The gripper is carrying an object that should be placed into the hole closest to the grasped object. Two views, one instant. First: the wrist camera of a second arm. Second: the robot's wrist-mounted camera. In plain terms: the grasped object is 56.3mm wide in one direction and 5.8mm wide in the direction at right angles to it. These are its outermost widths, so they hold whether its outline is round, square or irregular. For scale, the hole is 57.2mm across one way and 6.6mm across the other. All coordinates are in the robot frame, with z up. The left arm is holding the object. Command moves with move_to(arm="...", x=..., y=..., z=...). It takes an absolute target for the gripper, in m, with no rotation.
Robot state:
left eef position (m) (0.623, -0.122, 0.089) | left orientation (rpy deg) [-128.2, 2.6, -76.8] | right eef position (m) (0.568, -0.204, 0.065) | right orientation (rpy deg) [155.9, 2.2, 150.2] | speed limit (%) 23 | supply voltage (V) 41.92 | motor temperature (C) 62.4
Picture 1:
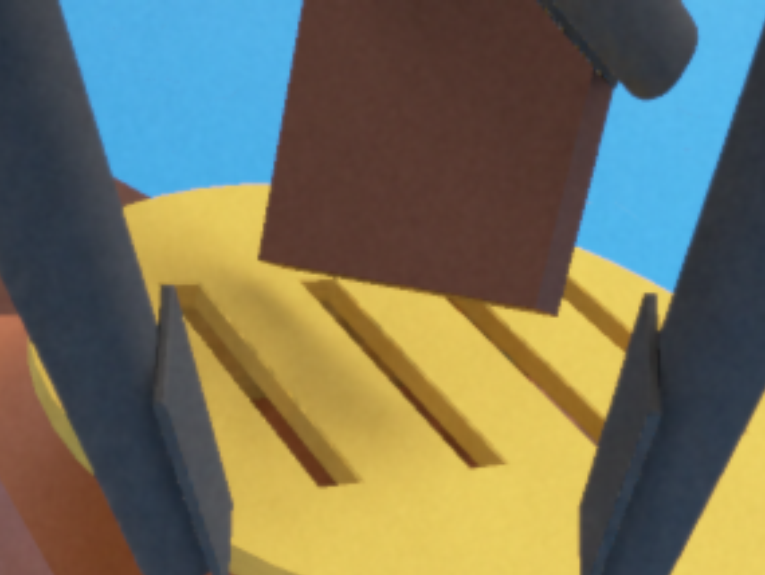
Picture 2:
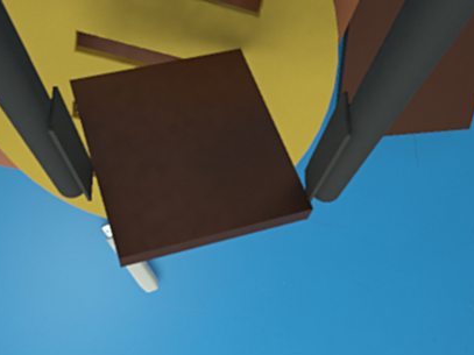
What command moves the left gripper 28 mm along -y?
move_to(arm="left", x=0.623, y=-0.150, z=0.089)
